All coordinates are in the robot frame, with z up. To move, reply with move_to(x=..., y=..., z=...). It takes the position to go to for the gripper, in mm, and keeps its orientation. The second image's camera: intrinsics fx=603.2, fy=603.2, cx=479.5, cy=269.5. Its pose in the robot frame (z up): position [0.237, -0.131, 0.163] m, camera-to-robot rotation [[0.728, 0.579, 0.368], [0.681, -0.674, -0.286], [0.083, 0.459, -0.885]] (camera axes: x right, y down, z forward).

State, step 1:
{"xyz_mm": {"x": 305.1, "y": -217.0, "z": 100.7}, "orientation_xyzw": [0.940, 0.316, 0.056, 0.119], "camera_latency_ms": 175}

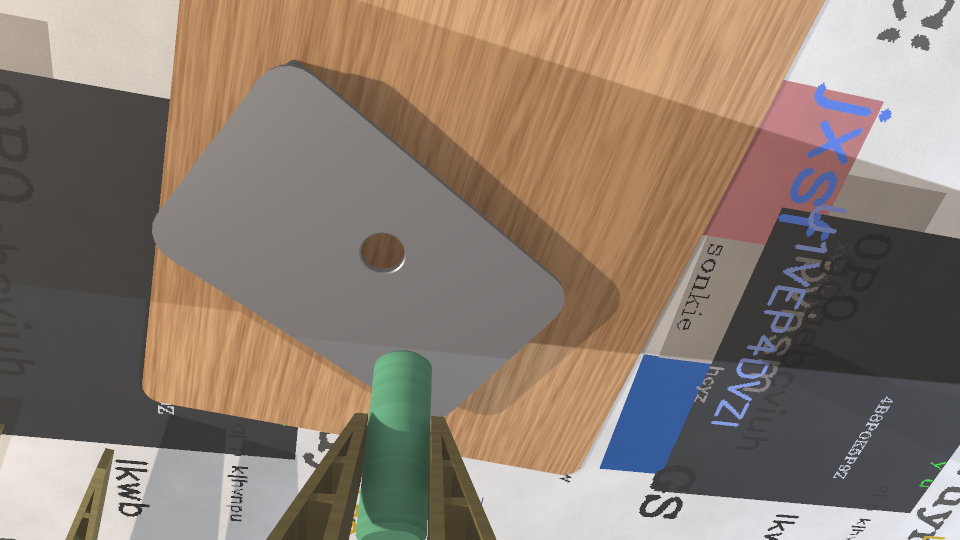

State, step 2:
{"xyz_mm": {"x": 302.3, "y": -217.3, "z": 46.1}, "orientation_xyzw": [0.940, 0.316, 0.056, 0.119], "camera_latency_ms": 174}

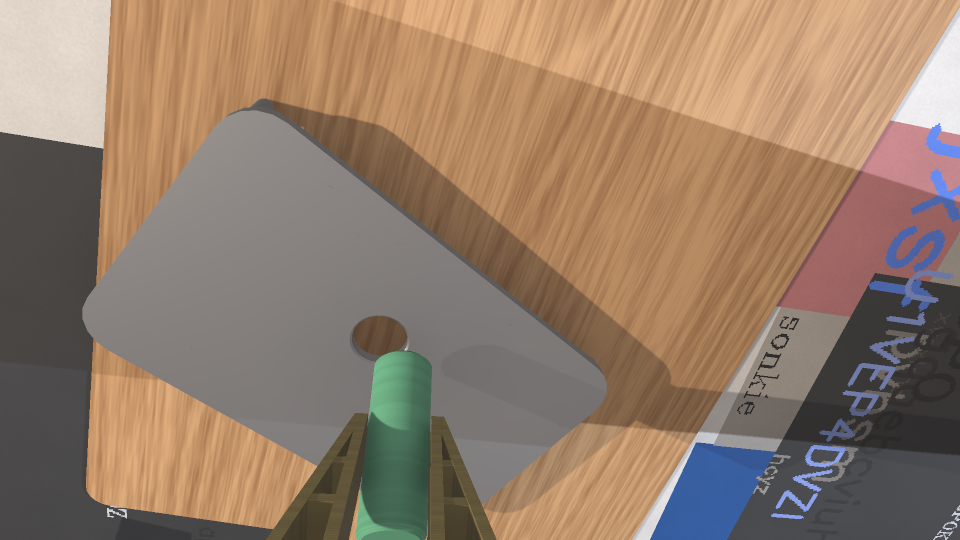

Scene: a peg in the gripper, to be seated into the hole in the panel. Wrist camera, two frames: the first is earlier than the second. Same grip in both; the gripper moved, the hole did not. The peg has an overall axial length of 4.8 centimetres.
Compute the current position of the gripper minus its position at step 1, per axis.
{"x": -2.8, "y": -0.3, "z": -54.6}

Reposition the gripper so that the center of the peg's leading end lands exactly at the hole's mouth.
move_to(x=296.2, y=-221.2, z=35.6)

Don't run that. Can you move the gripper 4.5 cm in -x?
move_to(x=257.3, y=-217.3, z=46.1)

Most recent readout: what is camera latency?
174 ms
